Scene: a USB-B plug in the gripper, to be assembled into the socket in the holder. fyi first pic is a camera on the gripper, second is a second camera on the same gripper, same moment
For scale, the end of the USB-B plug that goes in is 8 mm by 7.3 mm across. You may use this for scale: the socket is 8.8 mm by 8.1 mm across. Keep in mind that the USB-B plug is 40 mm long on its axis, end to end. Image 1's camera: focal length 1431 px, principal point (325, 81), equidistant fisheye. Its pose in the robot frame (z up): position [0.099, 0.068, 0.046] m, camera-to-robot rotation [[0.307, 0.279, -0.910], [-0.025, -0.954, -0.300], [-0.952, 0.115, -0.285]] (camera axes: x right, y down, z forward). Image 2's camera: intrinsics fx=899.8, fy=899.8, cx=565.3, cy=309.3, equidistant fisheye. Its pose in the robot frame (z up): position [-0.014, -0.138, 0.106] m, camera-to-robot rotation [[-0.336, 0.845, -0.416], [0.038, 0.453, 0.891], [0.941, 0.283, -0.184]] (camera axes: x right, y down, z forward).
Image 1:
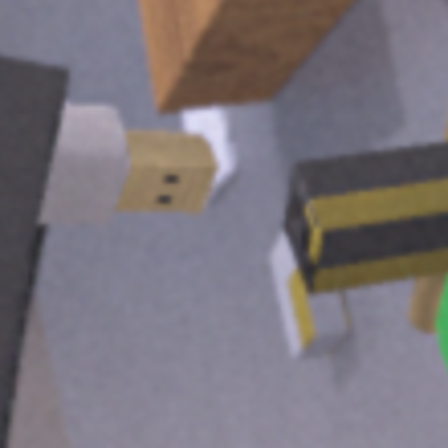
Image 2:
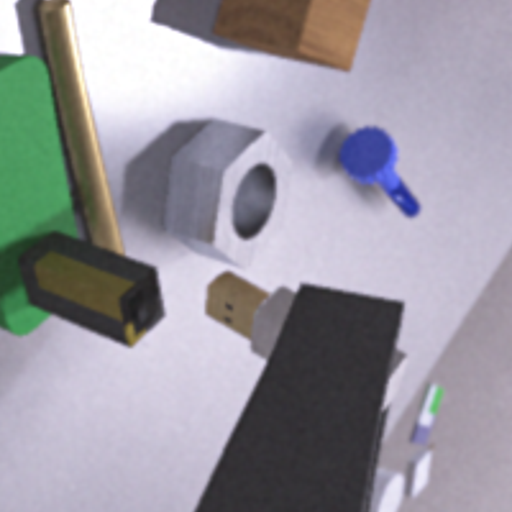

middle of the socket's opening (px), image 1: (299, 229)
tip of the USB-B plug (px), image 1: (204, 169)
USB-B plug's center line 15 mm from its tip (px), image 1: (88, 165)
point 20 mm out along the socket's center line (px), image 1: (136, 253)
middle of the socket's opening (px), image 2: (144, 308)
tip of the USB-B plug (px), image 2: (215, 289)
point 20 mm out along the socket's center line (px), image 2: (226, 339)
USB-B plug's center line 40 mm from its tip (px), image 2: (391, 387)
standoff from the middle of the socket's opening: 9.0 mm
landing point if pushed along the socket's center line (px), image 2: (180, 276)
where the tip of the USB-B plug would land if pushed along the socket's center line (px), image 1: (274, 160)

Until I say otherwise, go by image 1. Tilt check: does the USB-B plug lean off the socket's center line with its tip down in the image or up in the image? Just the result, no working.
down

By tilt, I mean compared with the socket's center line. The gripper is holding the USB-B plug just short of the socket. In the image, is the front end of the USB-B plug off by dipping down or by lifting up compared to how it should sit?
down

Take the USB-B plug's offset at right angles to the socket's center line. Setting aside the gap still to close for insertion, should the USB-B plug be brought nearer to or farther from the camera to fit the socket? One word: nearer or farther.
nearer

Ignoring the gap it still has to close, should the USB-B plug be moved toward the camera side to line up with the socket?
Yes

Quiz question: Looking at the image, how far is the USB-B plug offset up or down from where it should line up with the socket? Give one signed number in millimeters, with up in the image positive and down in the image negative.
+8.9 mm

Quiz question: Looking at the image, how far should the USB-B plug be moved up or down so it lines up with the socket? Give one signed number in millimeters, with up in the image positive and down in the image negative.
-8.9 mm

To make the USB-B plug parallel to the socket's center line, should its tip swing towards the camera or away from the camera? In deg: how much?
towards, 10°

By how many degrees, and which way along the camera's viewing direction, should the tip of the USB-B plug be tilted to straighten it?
10° toward the camera

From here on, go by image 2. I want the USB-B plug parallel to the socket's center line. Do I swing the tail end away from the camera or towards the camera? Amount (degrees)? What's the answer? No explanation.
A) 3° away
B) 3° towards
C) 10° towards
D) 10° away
C

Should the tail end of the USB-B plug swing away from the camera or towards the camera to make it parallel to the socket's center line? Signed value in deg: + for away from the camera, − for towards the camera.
-10

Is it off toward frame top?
Yes

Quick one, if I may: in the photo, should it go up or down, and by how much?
Down, 8.1 mm
